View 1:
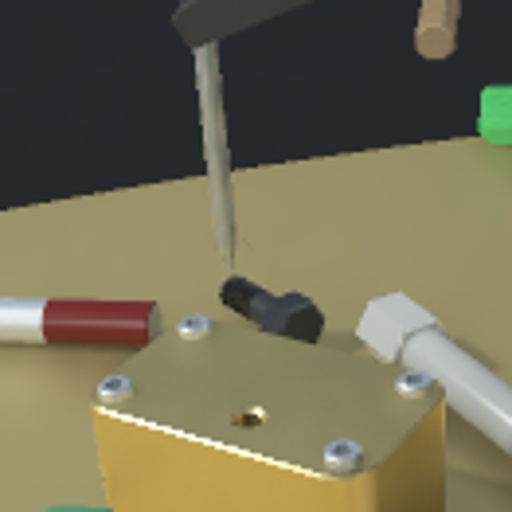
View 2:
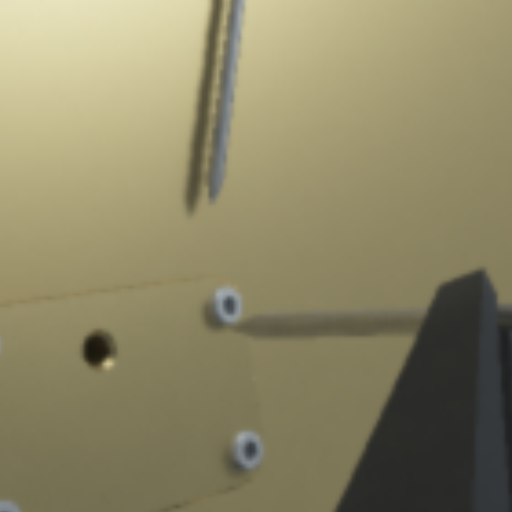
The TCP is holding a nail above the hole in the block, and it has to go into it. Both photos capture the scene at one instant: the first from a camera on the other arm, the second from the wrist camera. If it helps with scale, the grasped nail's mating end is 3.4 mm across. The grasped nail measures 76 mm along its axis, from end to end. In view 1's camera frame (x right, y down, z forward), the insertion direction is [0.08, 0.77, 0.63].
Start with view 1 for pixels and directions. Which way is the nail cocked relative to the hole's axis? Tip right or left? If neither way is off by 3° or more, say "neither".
neither

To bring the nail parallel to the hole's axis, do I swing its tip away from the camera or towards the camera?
away

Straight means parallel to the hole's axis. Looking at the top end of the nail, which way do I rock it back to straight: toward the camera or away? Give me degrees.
Toward the camera, 7.6°

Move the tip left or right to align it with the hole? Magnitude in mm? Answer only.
right, 1 mm
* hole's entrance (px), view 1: (248, 417)
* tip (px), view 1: (229, 271)
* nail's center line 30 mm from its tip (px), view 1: (209, 81)
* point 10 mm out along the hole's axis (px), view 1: (243, 365)
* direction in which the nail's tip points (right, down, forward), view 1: [0.10, 0.85, 0.52]
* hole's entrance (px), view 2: (99, 350)
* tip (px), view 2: (229, 327)
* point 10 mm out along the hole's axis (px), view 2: (144, 342)
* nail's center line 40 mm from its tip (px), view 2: (478, 318)
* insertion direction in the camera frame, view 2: [-0.83, 0.21, 0.52]
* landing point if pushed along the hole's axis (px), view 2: (103, 349)
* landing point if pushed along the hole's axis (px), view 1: (244, 417)
